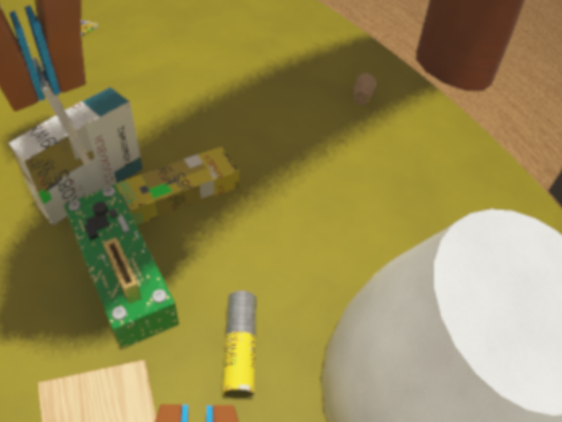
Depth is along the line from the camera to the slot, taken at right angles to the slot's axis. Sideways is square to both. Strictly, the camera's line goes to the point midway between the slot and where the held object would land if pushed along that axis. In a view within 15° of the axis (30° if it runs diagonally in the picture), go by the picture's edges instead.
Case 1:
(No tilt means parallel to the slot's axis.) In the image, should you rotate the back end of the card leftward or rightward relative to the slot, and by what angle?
Rightward, 9.5°
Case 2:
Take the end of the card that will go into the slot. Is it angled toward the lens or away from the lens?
Toward the lens
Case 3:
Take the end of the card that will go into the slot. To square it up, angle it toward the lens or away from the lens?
Away from the lens
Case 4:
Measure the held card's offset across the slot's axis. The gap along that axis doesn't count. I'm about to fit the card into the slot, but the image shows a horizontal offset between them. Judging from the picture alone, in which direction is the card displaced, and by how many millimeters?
Left, 1 mm.
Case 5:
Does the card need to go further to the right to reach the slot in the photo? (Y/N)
Y
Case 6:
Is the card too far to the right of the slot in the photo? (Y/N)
N
